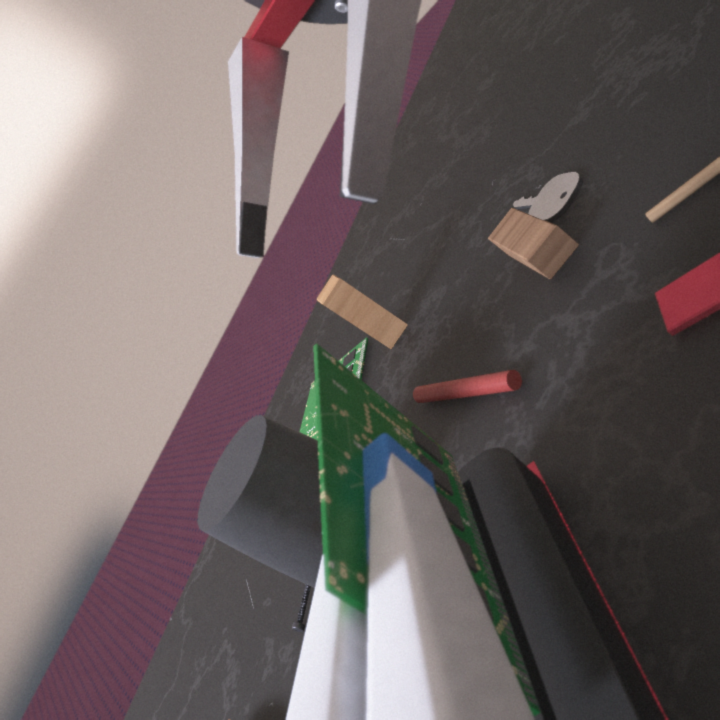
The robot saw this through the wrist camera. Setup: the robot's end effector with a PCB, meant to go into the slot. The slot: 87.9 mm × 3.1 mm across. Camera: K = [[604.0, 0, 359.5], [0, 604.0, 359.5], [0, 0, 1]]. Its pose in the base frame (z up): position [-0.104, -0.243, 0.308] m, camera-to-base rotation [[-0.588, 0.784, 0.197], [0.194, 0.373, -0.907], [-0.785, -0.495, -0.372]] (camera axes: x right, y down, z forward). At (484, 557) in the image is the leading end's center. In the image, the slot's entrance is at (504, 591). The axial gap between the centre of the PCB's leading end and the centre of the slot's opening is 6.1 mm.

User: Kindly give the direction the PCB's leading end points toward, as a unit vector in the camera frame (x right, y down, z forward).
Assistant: [0.69, 0.59, 0.42]

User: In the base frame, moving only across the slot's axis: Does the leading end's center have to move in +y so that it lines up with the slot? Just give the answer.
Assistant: Yes

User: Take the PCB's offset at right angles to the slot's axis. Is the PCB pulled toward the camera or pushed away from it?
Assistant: pushed

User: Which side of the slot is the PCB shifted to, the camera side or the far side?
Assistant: The far side, 6.6 mm.

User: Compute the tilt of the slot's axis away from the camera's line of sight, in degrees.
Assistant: 42.5 degrees

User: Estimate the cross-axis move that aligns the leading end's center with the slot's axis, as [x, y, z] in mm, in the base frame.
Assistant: [1.8, 7.6, 0.1]

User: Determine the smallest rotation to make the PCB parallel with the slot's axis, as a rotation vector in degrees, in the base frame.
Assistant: [0, 0, 0]

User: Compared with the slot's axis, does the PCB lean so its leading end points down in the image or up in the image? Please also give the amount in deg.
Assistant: 0.0 degrees

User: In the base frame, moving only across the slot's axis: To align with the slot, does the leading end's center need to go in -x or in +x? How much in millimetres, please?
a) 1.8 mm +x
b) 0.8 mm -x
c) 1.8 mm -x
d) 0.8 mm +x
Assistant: a

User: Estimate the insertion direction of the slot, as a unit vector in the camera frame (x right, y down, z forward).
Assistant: [0.69, 0.59, 0.42]

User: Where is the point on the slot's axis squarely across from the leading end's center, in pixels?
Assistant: (491, 581)

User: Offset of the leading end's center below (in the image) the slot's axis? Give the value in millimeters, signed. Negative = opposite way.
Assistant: -4.1

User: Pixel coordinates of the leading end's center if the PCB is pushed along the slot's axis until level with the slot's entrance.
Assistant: (497, 567)

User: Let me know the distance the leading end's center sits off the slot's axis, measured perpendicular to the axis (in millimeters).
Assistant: 7.8 mm
